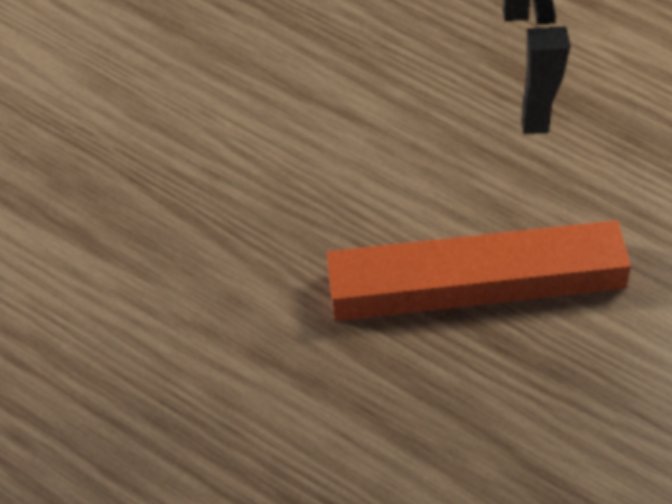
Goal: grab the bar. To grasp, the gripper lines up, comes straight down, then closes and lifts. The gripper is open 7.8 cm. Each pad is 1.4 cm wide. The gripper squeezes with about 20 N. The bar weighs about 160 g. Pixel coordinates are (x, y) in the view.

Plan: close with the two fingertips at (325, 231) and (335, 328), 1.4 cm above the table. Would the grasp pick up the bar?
Yes
